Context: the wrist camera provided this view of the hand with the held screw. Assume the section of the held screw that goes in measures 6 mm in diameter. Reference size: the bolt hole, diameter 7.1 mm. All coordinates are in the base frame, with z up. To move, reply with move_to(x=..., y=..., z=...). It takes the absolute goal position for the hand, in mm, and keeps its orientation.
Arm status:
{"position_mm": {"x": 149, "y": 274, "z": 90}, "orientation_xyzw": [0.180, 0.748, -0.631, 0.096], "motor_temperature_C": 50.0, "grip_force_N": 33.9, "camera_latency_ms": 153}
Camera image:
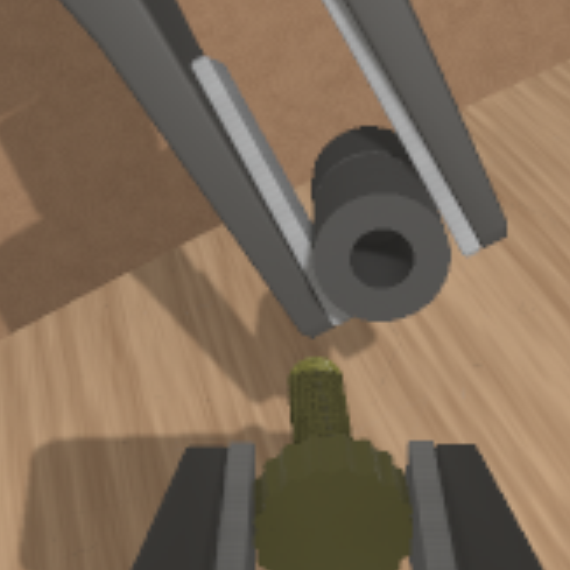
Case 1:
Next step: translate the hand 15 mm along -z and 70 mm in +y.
move_to(x=149, y=344, z=75)
